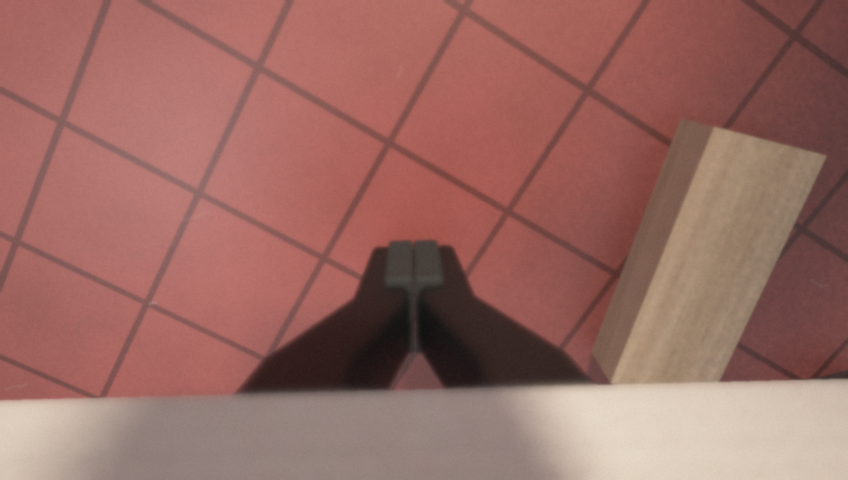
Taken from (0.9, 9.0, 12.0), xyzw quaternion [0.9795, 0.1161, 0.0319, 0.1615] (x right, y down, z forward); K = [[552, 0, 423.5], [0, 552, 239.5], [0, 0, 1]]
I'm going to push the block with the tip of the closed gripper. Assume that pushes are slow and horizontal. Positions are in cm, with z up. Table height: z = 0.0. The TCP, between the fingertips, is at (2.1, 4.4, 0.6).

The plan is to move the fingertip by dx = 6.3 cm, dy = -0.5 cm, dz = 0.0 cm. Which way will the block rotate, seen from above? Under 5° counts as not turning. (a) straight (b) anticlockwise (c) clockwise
b
